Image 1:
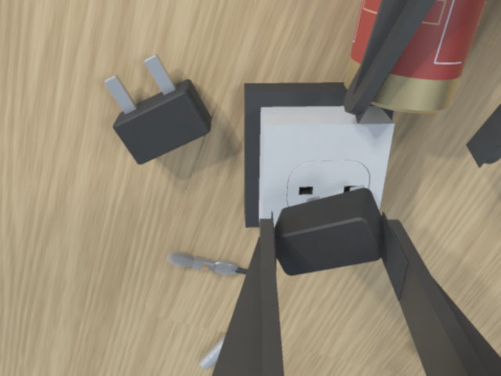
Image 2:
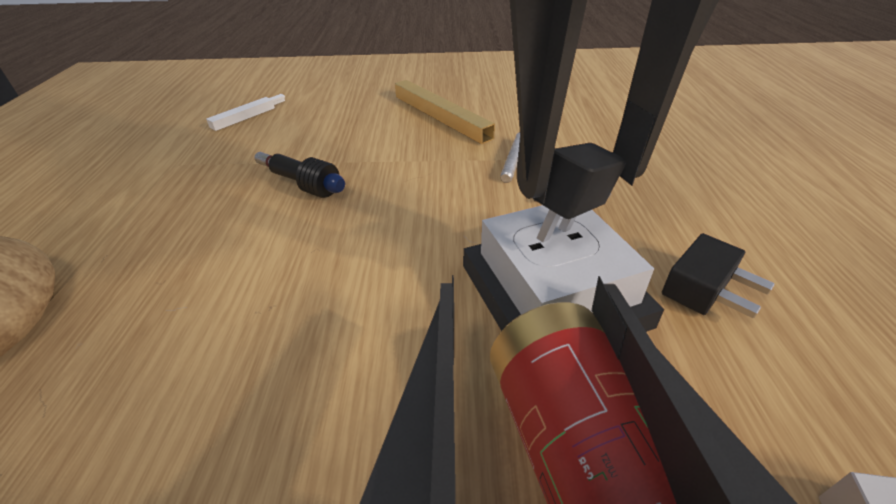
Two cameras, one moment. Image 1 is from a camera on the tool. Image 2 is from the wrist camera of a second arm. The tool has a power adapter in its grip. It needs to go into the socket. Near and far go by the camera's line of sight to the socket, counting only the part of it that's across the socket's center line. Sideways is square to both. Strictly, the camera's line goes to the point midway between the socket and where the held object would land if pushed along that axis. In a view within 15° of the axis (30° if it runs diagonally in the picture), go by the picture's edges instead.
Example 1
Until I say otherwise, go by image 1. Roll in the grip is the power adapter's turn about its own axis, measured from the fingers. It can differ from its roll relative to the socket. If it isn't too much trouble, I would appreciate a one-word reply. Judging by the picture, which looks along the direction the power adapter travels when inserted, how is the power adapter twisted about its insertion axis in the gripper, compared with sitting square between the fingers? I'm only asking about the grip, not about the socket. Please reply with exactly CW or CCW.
CCW
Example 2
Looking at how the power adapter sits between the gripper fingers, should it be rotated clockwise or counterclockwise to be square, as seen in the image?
Clockwise
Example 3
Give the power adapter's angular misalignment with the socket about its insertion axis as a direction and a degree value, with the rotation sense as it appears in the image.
anticlockwise 27 deg
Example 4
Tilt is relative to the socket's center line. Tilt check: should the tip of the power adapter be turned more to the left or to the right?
left
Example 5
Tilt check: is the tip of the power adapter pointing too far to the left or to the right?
right
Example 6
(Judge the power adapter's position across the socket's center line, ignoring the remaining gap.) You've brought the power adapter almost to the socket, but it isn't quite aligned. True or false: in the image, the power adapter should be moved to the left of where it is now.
True
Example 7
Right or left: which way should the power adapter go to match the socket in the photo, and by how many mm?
Left, 3 mm
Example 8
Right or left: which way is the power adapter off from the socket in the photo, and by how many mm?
Right, 3 mm
